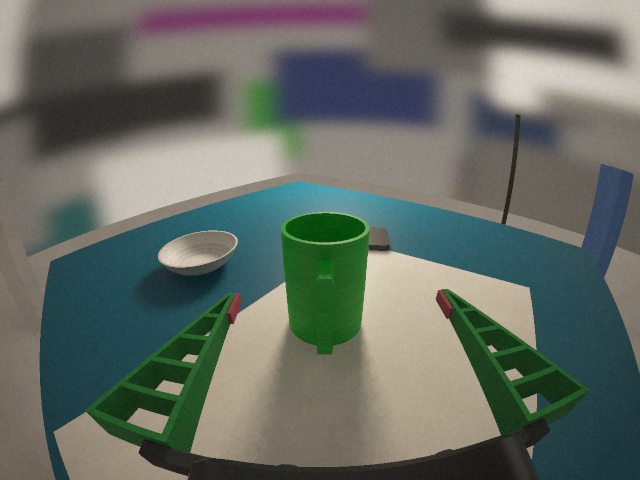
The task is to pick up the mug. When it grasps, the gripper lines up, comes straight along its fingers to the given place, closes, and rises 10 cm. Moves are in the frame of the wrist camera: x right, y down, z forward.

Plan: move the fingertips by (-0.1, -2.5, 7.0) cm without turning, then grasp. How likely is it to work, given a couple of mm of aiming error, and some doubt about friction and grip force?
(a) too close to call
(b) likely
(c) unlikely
c

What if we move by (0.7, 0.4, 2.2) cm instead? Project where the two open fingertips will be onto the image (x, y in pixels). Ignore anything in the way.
(263, 297) and (431, 293)

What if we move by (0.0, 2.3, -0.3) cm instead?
(241, 340) and (435, 335)

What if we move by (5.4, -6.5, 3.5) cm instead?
(340, 185) and (480, 191)

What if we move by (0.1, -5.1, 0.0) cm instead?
(241, 201) and (438, 200)

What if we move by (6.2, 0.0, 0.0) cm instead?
(361, 299) and (519, 287)

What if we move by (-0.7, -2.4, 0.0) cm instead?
(227, 253) and (426, 251)

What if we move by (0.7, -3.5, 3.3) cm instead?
(265, 232) and (425, 231)

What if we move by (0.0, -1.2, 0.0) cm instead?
(240, 276) and (437, 273)
